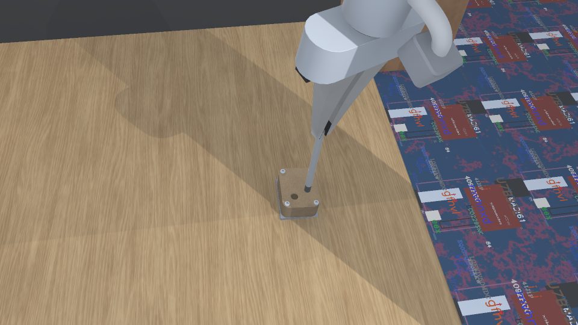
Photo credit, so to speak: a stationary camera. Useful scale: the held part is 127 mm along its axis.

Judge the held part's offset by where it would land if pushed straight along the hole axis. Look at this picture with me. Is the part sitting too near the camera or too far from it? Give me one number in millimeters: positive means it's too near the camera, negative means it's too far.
-8.0 mm

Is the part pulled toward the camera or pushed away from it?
pushed
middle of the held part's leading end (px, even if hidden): (307, 190)
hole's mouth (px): (294, 196)
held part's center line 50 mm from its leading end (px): (312, 166)
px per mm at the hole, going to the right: 0.8
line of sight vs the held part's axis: 36°
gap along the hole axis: 8.0 mm
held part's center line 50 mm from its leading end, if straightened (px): (313, 167)
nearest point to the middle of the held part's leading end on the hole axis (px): (295, 192)
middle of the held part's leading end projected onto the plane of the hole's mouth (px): (306, 193)
